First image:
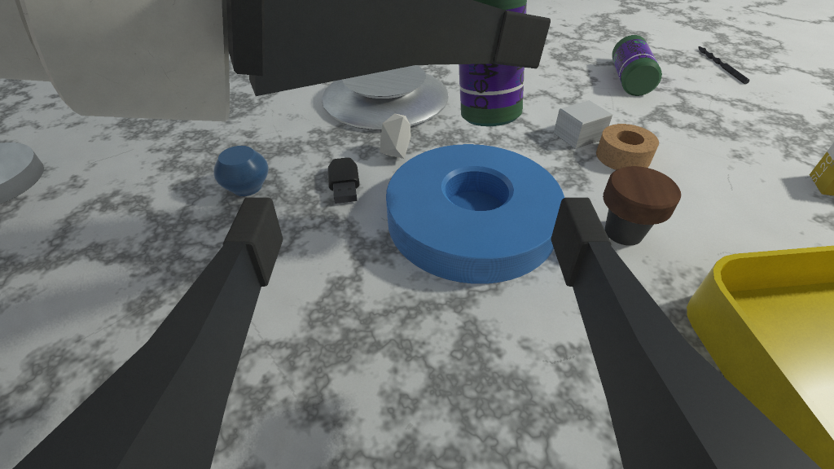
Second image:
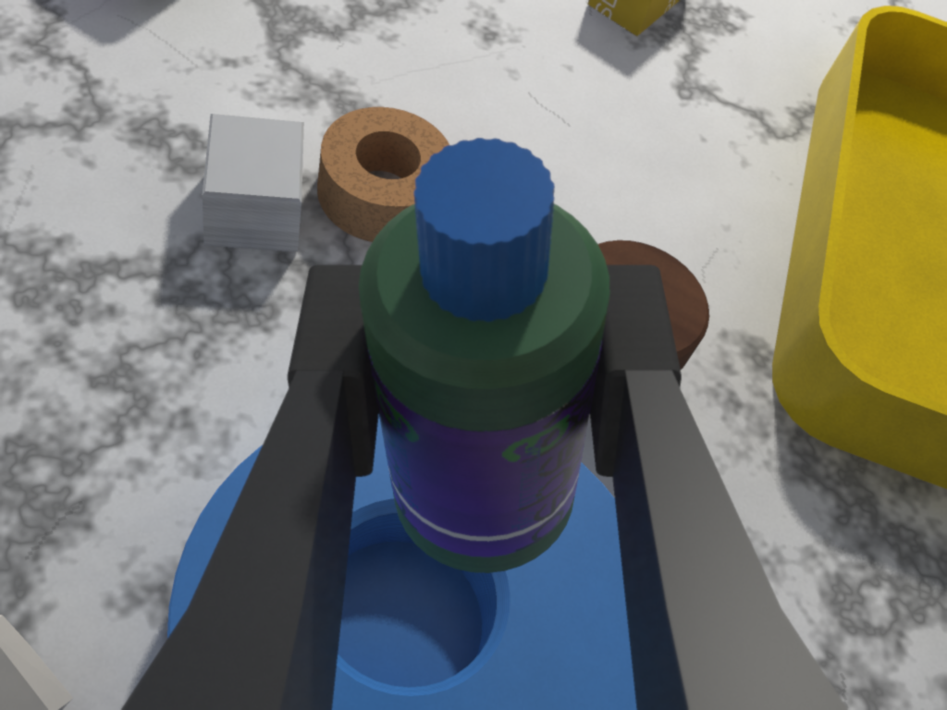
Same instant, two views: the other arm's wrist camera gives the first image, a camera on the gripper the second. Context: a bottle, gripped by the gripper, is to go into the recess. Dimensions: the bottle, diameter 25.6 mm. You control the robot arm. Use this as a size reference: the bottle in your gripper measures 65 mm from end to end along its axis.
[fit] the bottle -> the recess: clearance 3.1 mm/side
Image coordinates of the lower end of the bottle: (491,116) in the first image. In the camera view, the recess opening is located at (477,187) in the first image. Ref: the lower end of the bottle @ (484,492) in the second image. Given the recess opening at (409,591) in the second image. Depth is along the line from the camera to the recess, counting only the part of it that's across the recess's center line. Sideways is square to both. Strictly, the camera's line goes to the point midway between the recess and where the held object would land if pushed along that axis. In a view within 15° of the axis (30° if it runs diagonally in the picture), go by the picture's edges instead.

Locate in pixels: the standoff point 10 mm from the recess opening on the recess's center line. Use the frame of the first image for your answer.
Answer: (479,170)
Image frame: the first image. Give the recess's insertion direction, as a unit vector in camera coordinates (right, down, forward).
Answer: [0.01, 0.71, 0.70]
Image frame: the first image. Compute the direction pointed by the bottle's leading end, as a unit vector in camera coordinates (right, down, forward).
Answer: [0.10, 0.82, 0.56]
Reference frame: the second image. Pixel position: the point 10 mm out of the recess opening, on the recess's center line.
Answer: (418,570)
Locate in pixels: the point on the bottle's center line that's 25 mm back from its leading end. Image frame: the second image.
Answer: (484,406)
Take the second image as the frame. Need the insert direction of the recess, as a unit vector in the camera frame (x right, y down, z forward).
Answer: [-0.20, 0.54, 0.82]
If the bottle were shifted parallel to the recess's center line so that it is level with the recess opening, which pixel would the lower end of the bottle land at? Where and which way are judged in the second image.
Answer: (438,594)
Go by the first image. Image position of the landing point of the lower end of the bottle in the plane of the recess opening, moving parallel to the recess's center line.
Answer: (481,193)
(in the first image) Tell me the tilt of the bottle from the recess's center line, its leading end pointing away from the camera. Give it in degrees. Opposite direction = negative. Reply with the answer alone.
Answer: -9
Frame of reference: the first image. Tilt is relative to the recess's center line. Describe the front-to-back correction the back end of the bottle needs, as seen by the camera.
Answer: Leaning toward the camera
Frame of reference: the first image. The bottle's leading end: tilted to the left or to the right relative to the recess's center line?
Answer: right
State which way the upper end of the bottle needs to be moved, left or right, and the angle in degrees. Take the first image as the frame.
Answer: Right, 7 degrees
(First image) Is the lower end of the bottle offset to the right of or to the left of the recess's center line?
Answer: right
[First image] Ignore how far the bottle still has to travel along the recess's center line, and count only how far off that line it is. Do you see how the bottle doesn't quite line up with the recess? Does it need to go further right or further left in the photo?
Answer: It needs to go further left.
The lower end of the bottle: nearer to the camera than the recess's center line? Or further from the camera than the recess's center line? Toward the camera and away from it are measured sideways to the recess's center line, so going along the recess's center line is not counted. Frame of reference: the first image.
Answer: nearer
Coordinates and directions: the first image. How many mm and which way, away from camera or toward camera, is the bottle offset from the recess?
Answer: 4 mm toward the camera.
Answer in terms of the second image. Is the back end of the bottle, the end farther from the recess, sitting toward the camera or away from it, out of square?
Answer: Toward the camera
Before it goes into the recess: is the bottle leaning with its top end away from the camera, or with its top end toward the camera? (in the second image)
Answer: toward
